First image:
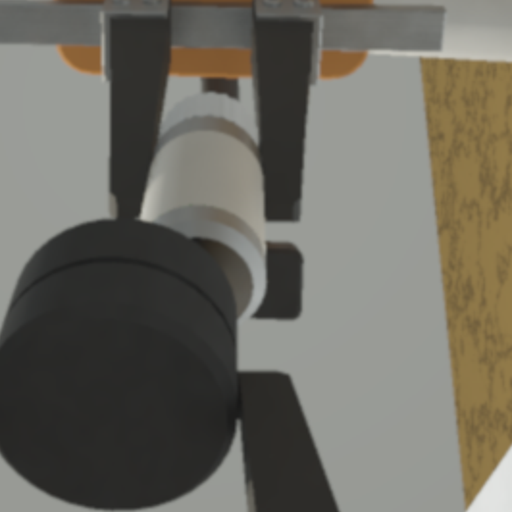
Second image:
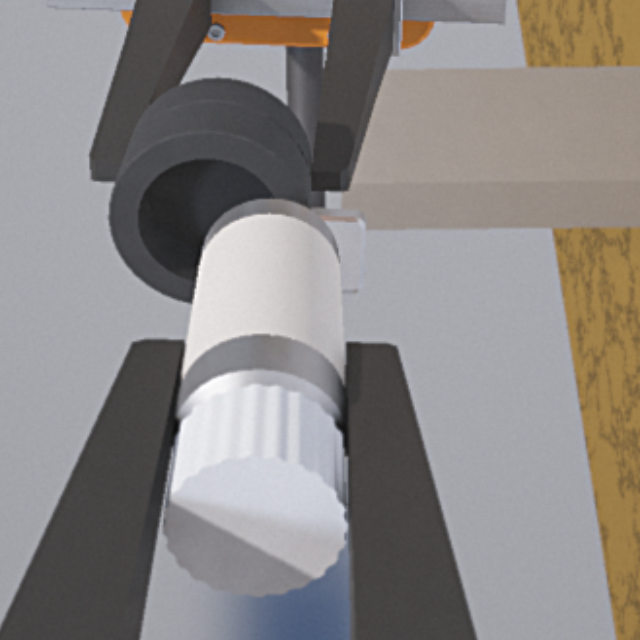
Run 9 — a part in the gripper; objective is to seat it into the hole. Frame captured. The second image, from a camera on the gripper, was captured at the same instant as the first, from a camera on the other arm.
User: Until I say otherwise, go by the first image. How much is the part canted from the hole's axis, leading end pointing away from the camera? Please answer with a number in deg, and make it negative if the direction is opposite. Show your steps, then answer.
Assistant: Leading end at (198, 285)
50 mm back along its center line: (207, 154)
If it were straight, that would be at (204, 152)
The difference has a component of 1.5 px farther from the camera
At about 4.44 px/mm, that's 1.5 / 4.44 = 0.3 mm
Its back end leans asin(0.3 / 50) = 0° that way
Answer: 0

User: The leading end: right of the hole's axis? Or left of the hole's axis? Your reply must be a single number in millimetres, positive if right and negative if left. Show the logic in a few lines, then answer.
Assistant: Leading end at (198, 285), hole at (124, 315)
Gap along the axis ≈ 9.7 mm
Pushed straight in, it lands at (196, 320)
Its miss has a component of 71.7 px right
Scale that way ≈ 6.55 px/mm
Offset = 71.7 / 6.55 = 10.9 mm
Answer: 10.9

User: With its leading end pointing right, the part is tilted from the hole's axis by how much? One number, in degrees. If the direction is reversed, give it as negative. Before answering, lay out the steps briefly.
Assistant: Leading end at (198, 285)
50 mm back along its center line: (207, 154)
If it were straight, that would be at (204, 152)
The difference has a component of 3.0 px right
At about 4.91 px/mm, that's 3.0 / 4.91 = 0.6 mm
Its back end leans asin(0.6 / 50) = 1° that way, so its leading end points left
Answer: -1
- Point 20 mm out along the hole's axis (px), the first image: (135, 248)
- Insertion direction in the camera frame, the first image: [-0.06, 0.39, -0.92]
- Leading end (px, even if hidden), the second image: (271, 252)
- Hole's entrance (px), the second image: (209, 222)
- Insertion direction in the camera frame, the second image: [0.00, -0.40, 0.92]
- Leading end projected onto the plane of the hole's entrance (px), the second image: (273, 221)
